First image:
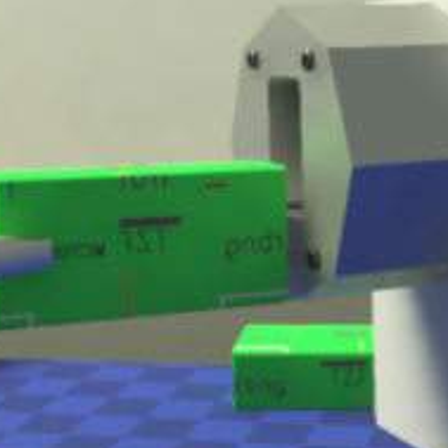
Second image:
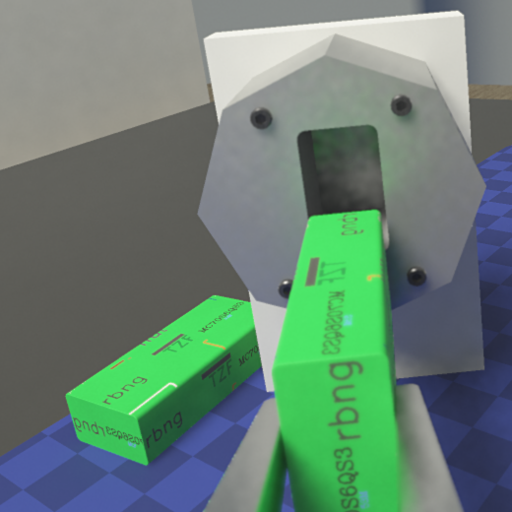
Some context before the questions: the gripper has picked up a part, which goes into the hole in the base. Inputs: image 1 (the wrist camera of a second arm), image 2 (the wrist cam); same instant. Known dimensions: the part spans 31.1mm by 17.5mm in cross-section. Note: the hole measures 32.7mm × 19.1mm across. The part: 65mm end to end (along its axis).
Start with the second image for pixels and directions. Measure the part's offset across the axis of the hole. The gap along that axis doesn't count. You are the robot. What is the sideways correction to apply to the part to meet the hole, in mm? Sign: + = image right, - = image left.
-3.6 mm
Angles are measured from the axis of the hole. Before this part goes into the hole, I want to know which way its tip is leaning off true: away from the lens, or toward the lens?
Away from the lens
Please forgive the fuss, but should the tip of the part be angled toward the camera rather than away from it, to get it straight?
Yes
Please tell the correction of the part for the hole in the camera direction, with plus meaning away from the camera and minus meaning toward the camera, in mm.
-19.0 mm
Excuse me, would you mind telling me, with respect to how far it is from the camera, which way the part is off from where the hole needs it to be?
Too far from the camera
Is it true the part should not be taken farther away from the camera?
Yes
